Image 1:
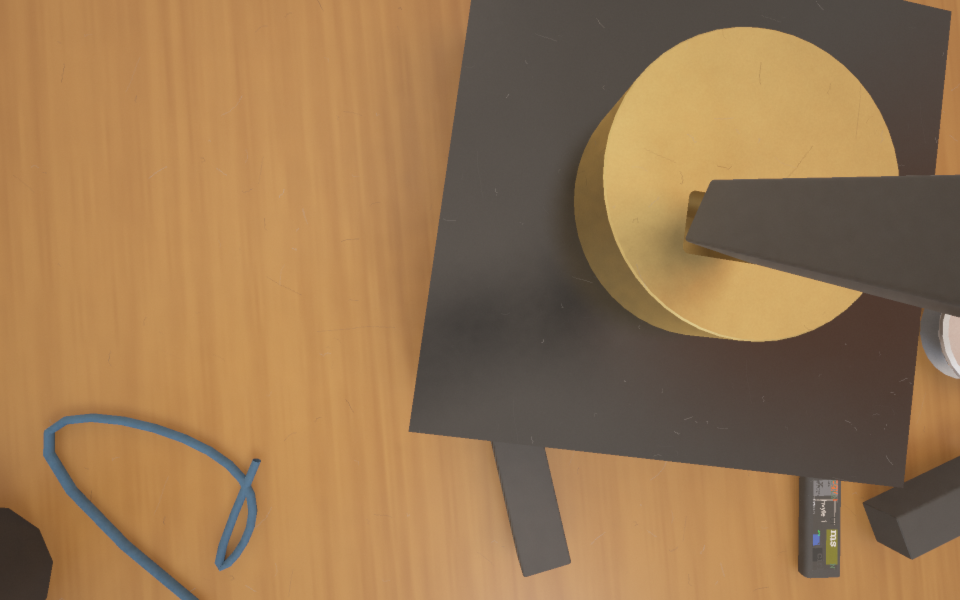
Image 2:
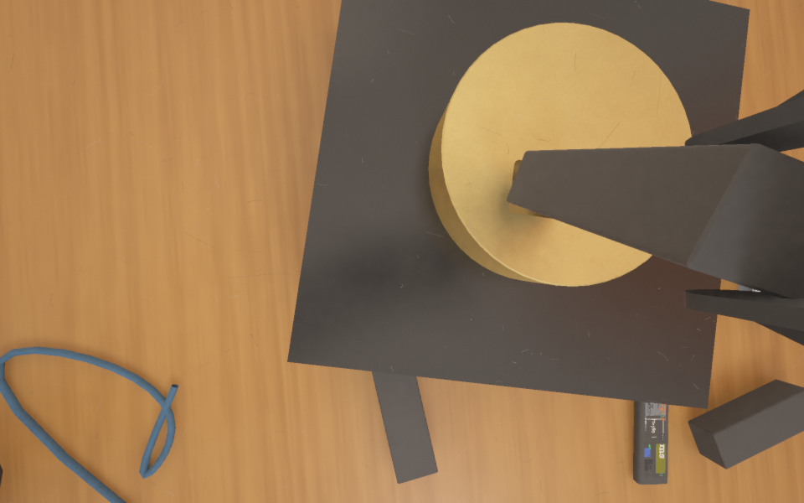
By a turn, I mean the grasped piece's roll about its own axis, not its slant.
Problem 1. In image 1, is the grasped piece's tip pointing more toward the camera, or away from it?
away
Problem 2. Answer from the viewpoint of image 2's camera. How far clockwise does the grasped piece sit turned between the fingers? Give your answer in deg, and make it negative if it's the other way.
+17
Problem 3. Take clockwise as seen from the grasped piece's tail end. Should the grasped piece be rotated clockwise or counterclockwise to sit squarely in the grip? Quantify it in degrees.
17° counterclockwise
